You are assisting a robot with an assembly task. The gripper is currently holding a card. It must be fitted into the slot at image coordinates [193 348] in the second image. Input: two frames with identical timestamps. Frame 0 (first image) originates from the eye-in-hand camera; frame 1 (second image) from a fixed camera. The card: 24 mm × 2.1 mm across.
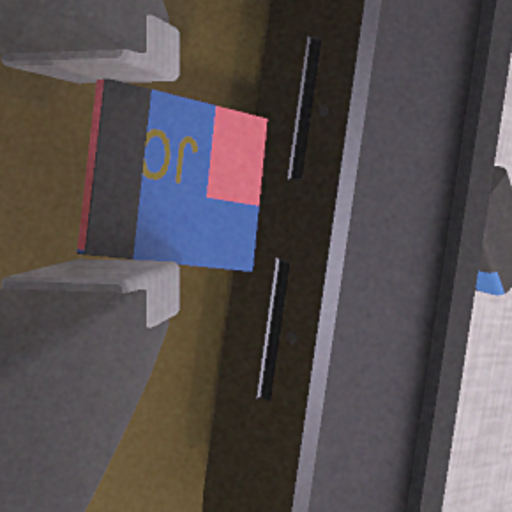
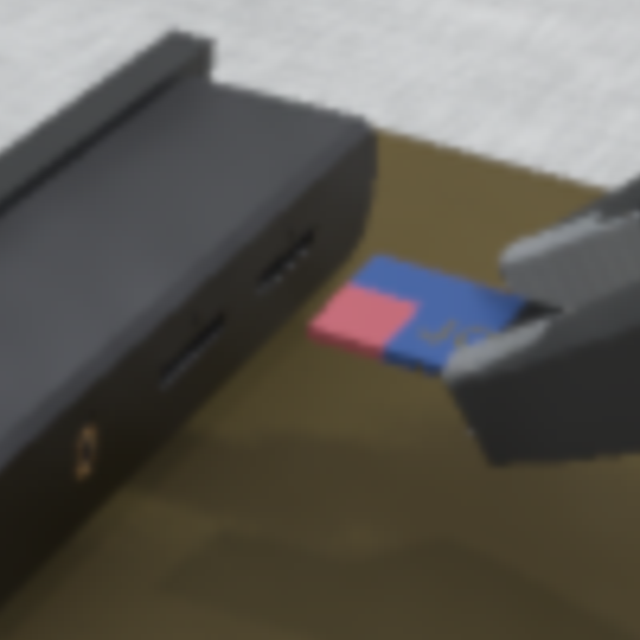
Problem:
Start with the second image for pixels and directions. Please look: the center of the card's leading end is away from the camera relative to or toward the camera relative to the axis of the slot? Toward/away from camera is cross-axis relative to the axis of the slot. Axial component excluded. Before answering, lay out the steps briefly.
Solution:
The second image: leading end at [341, 295], slot at [193, 348]
The first image: leading end at [256, 194], slot at [304, 108]
Let g be the gap along the axis, d the offset away from the second image's camera, and s the offset downward in the second image
s ≈ -12.3 mm
In the second image it looks 18.5 mm out along the axis: 0.96 g + 0.29 d = 18.5
In the first image it looks 14.5 mm across the axis (down is positive): 0.93 d - 0.37 s = 14.5
Solving: g = 16.0 mm, d = 10.7 mm
Answer: Away
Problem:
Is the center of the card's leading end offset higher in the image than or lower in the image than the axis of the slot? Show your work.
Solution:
Leading end at [341, 295], slot at [193, 348]
Gap along the axis ≈ 16.1 mm
Pushed straight in, it lands at [236, 269]
Its miss has a component of 86.8 px up in the image
Scale that way ≈ 7.04 px/mm
Offset = 86.8 / 7.04 = 12.3 mm
Answer: Higher
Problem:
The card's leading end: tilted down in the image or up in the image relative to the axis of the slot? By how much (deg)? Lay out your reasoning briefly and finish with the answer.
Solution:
Leading end at [341, 295]
20 mm back along its center line: [470, 334]
If it were straight, that would be at [474, 328]
The difference has a component of 6.1 px down in the image
At about 7.08 px/mm, that's 6.1 / 7.08 = 0.9 mm
Its tail end leans asin(0.9 / 20) = 3° that way, so its leading end points up in the image
Answer: 3° up
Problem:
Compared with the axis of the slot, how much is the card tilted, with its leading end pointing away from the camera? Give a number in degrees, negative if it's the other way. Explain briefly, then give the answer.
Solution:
If it were straight, the card would be seen about 75° from end-on
It's seen about 72° from end-on
Its tail end leans 75 - 72 = 3° toward the camera, so its leading end points away from the camera
Answer: +3
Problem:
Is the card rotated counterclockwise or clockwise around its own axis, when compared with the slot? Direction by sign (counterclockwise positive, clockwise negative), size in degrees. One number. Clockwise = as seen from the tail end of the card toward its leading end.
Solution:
+7
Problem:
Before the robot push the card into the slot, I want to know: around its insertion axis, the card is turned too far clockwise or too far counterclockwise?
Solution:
Too far counterclockwise
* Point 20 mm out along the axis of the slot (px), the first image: [221, 94]
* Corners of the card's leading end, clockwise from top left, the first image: [258, 119], [268, 119], [253, 271], [243, 270]
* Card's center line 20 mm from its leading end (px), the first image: [158, 177]
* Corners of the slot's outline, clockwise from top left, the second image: [162, 370], [225, 310], [223, 327], [160, 387]
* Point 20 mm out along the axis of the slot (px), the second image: [327, 382]
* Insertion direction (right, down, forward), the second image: [-0.95, -0.24, 0.21]
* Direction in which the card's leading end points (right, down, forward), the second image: [-0.92, -0.28, 0.27]
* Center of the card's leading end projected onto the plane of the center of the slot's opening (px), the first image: [322, 199]
